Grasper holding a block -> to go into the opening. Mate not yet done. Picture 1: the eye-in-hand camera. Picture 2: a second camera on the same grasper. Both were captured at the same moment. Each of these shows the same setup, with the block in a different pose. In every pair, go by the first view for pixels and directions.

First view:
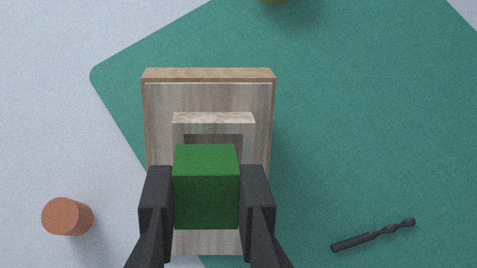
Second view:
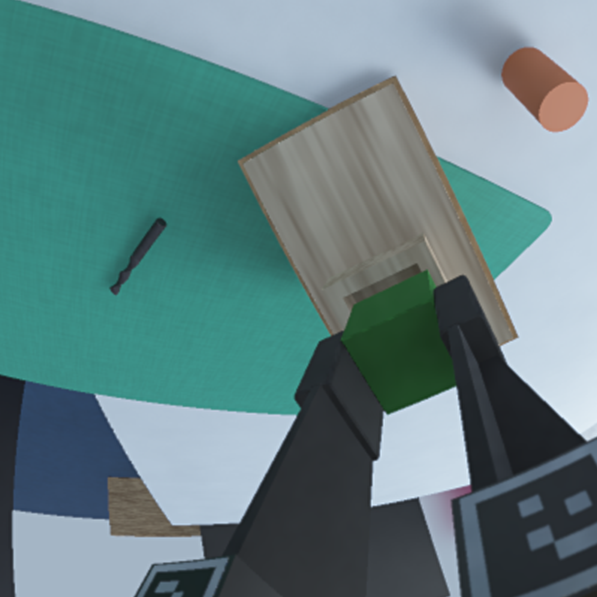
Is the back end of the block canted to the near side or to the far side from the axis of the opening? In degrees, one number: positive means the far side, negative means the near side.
0

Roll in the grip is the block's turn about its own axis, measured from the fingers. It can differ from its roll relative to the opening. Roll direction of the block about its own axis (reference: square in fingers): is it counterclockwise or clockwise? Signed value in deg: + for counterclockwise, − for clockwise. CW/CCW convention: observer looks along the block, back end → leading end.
0

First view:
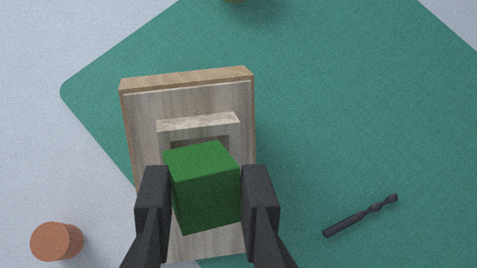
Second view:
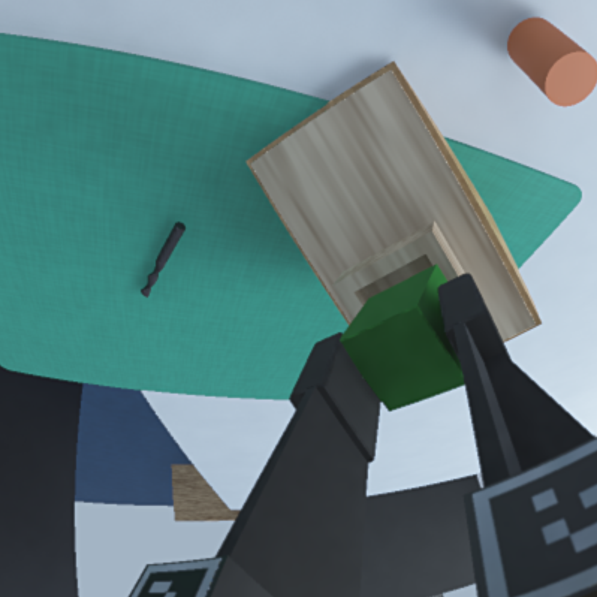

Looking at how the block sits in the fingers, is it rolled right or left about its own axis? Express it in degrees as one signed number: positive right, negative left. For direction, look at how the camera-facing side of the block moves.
-5

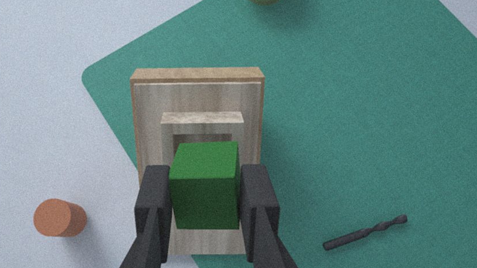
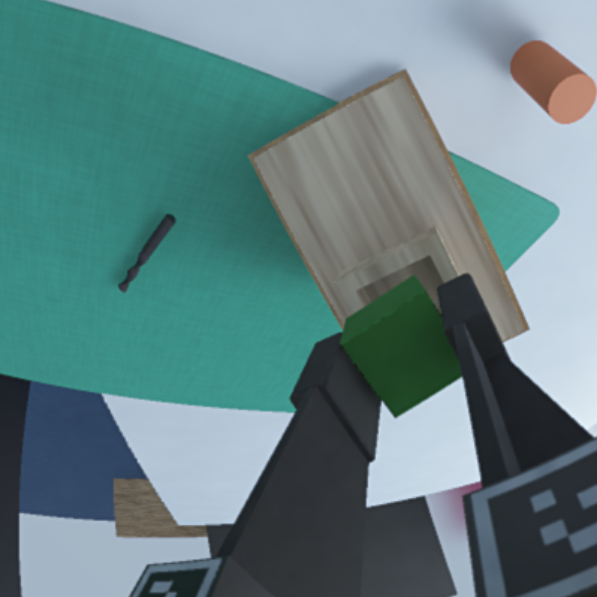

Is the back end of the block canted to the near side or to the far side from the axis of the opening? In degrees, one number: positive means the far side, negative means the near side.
+4

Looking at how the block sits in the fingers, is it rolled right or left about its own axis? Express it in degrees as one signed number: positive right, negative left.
-6

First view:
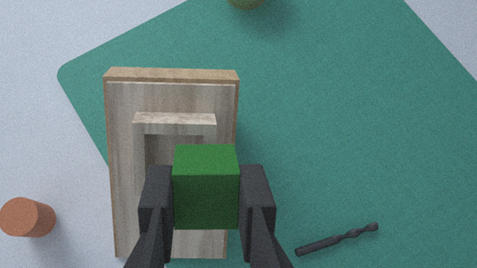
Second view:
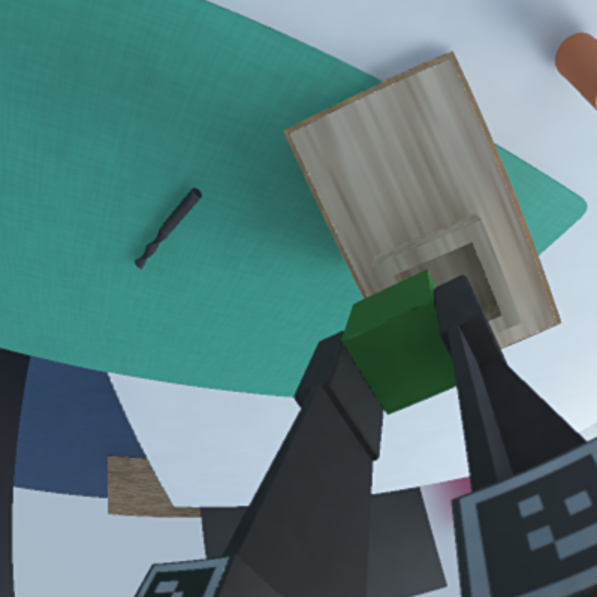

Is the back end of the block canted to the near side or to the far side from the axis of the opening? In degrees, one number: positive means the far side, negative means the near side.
0

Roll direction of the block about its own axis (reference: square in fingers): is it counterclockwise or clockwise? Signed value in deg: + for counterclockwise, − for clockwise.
0
